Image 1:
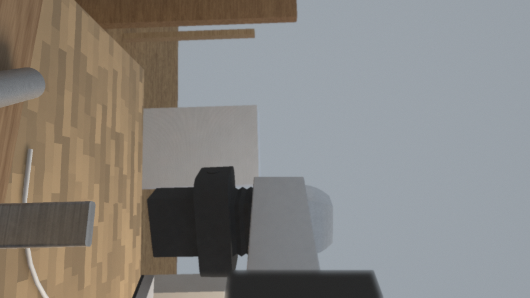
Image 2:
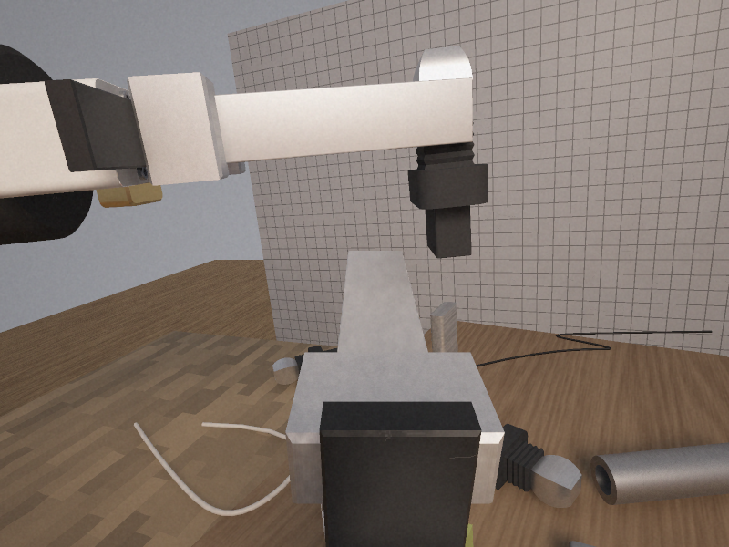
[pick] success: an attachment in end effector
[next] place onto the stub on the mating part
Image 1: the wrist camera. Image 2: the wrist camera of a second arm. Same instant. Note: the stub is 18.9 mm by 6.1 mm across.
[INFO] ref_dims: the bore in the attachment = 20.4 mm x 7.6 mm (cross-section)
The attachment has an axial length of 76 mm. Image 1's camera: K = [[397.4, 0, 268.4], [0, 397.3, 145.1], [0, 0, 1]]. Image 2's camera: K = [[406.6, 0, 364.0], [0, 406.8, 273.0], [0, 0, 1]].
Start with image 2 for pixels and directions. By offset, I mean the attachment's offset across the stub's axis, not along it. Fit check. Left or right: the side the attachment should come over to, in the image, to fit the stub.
Left

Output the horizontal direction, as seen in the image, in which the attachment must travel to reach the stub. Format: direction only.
left

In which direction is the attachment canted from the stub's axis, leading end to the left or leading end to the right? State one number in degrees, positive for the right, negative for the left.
0

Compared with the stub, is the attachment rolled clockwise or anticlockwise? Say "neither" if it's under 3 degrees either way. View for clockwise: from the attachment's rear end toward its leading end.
anticlockwise

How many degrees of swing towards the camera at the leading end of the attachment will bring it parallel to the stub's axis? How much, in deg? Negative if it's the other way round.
0

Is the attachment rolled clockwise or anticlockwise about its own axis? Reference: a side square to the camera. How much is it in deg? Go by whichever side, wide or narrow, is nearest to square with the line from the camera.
anticlockwise, 10 degrees

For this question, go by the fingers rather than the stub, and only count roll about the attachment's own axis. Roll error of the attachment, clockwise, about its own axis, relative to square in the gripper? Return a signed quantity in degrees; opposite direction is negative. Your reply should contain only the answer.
9

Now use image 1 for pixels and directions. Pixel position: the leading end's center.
(154, 222)

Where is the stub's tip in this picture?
(90, 223)

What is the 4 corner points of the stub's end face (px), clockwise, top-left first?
(89, 200), (95, 202), (91, 246), (84, 246)

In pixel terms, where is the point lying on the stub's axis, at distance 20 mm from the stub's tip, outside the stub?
(137, 222)

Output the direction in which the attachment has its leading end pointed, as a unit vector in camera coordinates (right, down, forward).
[-1.00, 0.02, 0.03]

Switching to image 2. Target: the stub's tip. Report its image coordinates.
(443, 308)

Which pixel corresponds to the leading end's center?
(447, 250)

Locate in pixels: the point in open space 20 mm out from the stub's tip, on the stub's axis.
(441, 265)

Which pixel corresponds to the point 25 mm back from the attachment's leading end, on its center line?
(444, 190)

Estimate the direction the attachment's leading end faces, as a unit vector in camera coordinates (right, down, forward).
[0.10, 0.96, 0.26]

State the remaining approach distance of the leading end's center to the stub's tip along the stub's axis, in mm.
27 mm

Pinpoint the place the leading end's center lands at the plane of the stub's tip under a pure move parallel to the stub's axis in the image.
(450, 309)

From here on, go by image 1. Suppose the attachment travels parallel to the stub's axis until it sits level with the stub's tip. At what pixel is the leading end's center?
(93, 223)
